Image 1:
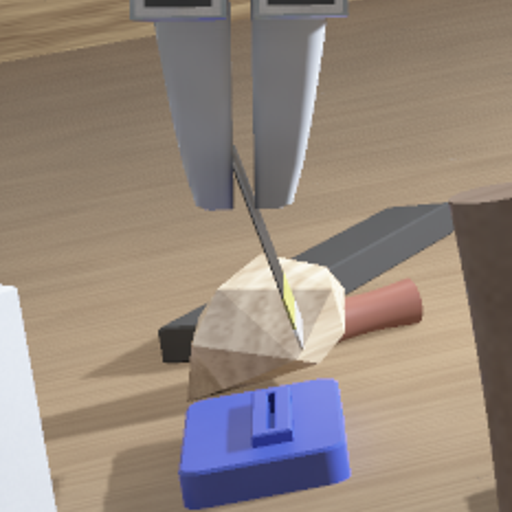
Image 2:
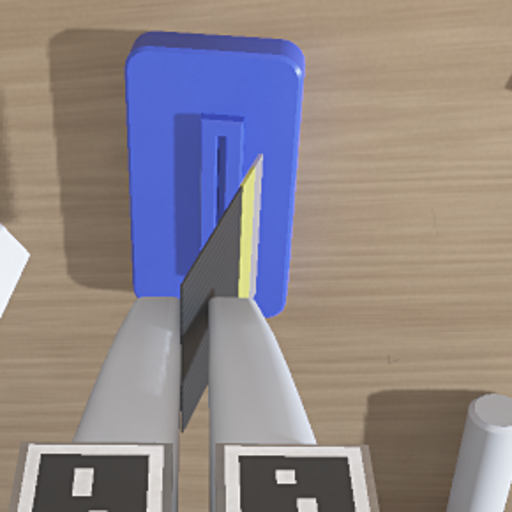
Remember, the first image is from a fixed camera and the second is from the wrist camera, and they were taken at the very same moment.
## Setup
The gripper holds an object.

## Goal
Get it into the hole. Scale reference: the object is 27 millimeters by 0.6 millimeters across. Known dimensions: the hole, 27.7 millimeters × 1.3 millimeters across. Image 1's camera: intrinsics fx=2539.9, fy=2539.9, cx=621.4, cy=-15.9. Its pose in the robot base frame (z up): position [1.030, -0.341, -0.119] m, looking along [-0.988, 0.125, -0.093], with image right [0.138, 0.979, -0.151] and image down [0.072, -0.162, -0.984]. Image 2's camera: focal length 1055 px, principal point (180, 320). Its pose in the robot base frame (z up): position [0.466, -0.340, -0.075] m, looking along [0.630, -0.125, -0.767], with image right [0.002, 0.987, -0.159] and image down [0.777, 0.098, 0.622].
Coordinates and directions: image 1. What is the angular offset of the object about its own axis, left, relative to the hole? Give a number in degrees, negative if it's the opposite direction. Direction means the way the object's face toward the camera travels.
0

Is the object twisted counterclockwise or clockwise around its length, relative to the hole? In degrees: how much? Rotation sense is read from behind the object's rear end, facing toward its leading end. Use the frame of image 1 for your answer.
0°

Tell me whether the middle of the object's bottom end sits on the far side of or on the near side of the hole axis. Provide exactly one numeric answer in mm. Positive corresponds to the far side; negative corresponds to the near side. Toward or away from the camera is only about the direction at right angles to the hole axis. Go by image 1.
4.5

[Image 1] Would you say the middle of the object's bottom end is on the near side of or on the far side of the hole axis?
far side

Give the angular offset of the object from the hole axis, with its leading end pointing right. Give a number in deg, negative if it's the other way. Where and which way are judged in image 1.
11

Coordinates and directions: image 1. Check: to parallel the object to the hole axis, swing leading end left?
yes
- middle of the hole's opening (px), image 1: (270, 409)
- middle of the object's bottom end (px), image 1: (301, 334)
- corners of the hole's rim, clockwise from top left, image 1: (267, 392), (274, 391), (274, 427), (267, 428)
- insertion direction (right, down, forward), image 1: [0.15, 0.98, 0.09]
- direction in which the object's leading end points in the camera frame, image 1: [0.33, 0.94, 0.12]
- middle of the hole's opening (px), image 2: (219, 207)
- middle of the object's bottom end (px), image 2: (257, 226)
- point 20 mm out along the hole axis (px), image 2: (203, 275)
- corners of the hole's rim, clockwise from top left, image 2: (217, 137), (225, 137), (221, 272), (214, 271)
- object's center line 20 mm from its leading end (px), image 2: (218, 297)
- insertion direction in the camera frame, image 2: [0.16, -0.62, 0.77]
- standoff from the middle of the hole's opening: 11.7 mm
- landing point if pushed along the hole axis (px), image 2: (264, 188)
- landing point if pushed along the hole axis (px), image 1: (311, 396)

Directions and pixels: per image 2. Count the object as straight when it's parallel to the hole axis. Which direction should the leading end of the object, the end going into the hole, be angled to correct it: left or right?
left
